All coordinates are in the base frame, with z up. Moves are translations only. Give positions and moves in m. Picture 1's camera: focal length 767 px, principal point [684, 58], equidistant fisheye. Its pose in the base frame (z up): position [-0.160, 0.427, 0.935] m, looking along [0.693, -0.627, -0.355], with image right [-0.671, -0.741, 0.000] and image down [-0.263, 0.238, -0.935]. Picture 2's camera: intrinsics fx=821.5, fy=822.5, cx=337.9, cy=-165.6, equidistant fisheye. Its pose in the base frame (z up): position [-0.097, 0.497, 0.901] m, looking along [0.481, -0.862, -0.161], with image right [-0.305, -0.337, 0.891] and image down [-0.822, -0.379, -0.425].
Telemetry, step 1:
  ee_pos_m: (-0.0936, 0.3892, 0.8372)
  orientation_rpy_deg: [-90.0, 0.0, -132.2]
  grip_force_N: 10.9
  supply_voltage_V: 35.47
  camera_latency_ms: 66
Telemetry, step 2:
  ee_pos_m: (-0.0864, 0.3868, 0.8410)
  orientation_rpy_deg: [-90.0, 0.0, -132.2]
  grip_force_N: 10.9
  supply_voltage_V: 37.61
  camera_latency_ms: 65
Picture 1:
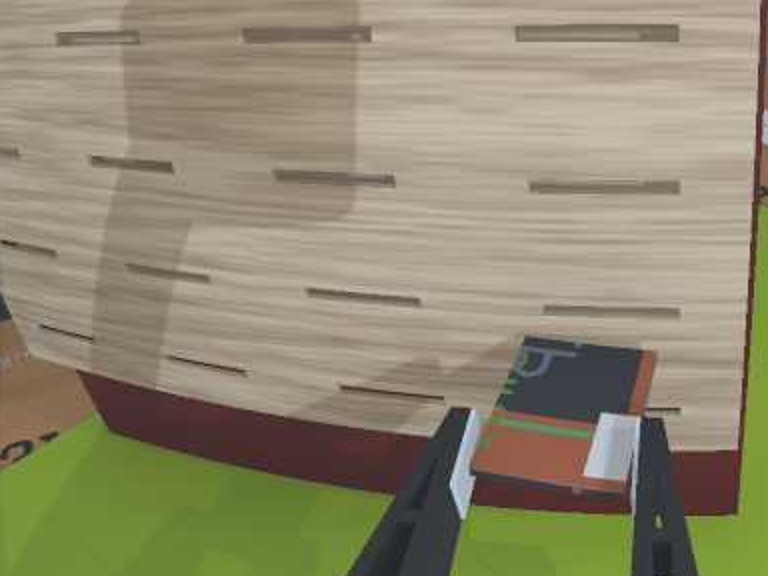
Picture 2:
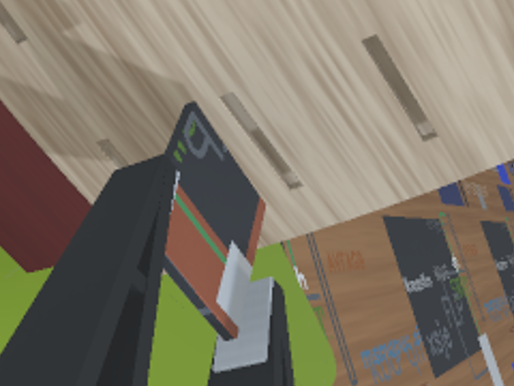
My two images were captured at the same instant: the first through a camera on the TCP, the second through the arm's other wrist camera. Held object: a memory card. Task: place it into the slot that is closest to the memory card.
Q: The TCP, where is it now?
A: (-0.0864, 0.3868, 0.8410)
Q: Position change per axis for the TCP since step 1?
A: (0.0072, -0.0024, 0.0038)
